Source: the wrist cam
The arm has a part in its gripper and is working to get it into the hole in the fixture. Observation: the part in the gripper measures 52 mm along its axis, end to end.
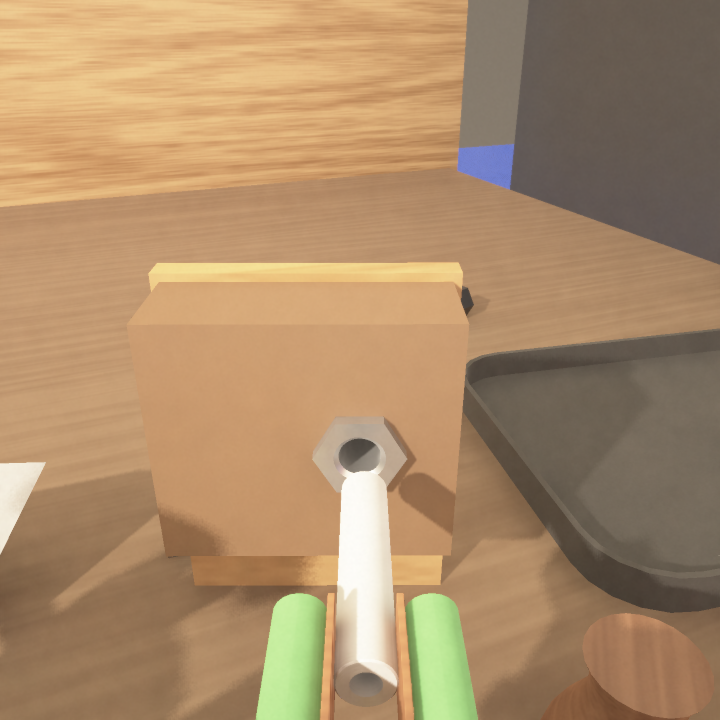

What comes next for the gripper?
Tilt the part's back end 3° away from the camera, pivoting on its tip. Shift the part 0.9 mm left and 1.4 mm away from the camera. Then slide it straight in.
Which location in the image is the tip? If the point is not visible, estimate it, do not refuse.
(364, 490)
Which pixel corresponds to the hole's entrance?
(359, 459)
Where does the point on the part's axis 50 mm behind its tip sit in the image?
(366, 673)
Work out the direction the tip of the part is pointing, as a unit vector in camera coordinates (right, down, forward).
[0.00, -0.39, 0.92]
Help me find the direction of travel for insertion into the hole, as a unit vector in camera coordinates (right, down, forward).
[-0.01, -0.45, 0.89]
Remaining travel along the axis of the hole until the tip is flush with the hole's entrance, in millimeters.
14.0 mm
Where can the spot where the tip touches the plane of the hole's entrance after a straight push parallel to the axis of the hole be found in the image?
(363, 454)
